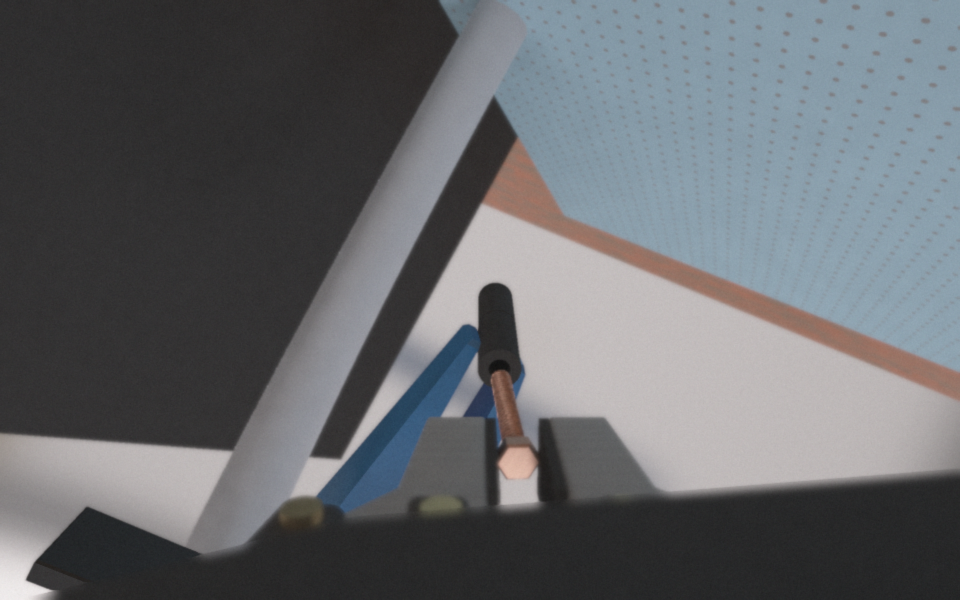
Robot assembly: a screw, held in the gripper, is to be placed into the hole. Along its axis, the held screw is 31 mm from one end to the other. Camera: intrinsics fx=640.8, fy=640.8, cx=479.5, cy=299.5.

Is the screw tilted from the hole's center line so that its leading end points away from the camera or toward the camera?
away
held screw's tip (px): (500, 378)
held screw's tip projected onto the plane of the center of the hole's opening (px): (499, 363)
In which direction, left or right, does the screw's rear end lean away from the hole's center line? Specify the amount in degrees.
right, 3.6 degrees
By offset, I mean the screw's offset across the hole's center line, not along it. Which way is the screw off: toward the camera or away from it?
Toward the camera, 1 mm.
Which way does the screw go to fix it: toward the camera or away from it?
Away from the camera, 1 mm.
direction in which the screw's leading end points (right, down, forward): [-0.06, -0.31, 0.95]
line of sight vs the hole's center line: 28.1 degrees
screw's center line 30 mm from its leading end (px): (517, 460)
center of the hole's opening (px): (499, 369)
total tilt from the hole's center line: 5.0 degrees
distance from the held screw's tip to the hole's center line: 1 mm
